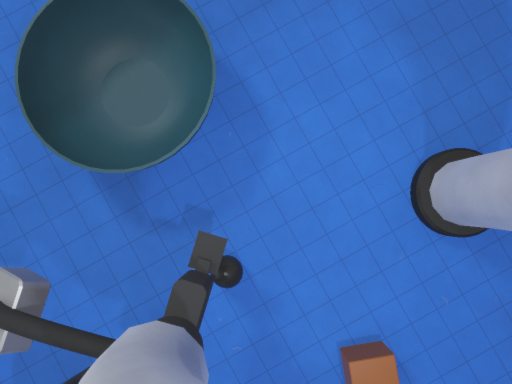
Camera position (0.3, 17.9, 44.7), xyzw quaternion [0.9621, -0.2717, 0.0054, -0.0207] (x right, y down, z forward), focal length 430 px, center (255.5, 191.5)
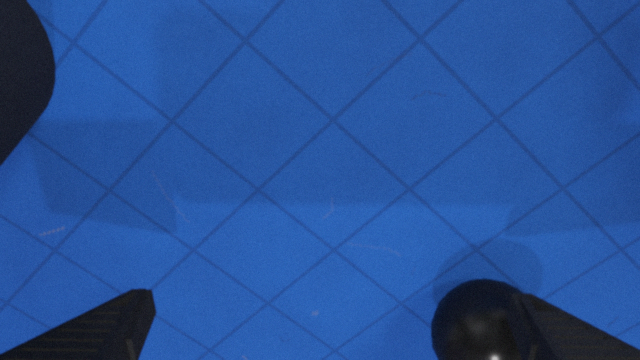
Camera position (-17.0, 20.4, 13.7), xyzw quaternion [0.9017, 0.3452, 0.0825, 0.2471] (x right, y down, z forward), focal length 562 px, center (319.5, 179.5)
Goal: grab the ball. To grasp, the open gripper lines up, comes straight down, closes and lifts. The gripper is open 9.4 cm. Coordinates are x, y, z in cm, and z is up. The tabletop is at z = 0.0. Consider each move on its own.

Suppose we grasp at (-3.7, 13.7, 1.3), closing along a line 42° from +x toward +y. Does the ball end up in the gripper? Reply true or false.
false

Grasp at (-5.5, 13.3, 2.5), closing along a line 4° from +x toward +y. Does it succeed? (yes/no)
no
